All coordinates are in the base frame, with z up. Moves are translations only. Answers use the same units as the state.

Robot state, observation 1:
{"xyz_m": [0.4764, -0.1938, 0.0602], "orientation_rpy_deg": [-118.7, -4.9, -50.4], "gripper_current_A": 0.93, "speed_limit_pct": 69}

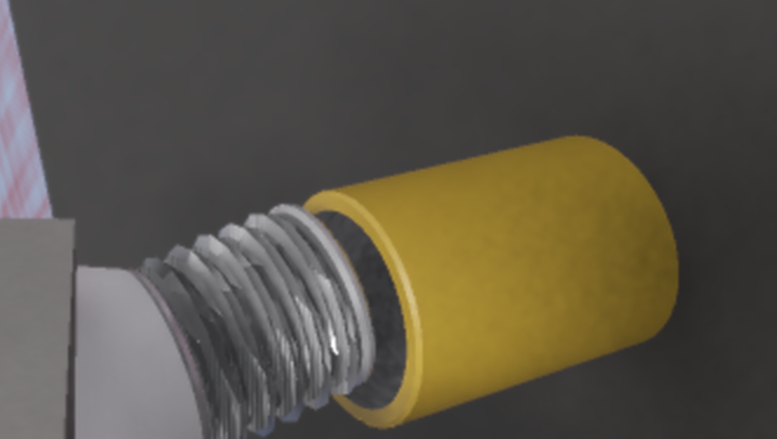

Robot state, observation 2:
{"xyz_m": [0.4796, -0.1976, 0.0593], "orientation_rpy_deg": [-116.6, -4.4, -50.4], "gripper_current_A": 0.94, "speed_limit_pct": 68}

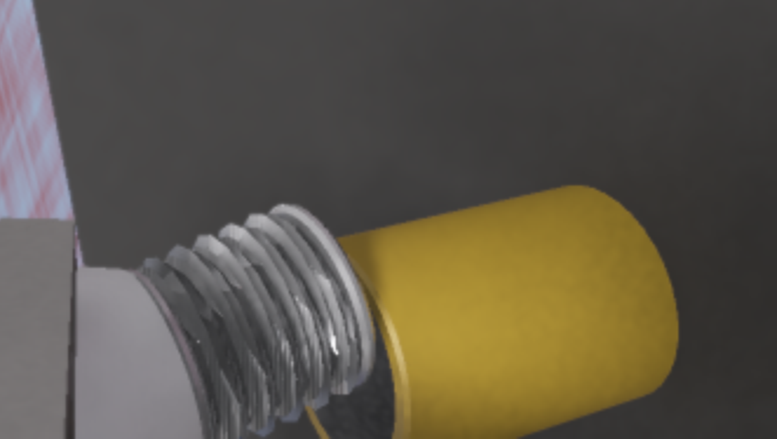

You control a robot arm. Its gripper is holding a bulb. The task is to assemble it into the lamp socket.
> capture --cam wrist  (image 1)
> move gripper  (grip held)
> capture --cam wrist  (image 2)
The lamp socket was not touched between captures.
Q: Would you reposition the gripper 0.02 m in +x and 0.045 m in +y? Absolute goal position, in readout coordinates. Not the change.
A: [0.4996, -0.1526, 0.0593]
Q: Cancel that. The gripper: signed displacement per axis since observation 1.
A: [0.0032, -0.0038, -0.0009]
